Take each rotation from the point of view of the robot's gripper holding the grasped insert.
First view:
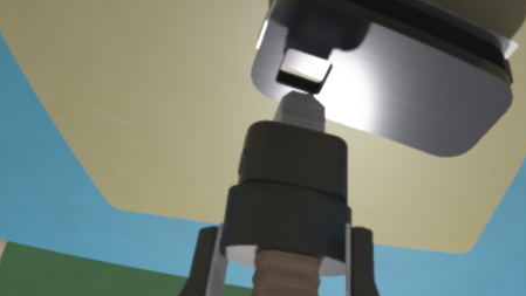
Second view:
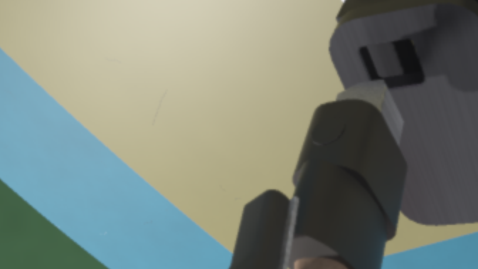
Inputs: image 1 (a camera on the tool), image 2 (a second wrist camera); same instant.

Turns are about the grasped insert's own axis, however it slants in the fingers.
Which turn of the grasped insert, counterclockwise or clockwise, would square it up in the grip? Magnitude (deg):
Counterclockwise, 21.2°
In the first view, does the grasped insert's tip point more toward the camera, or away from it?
Away
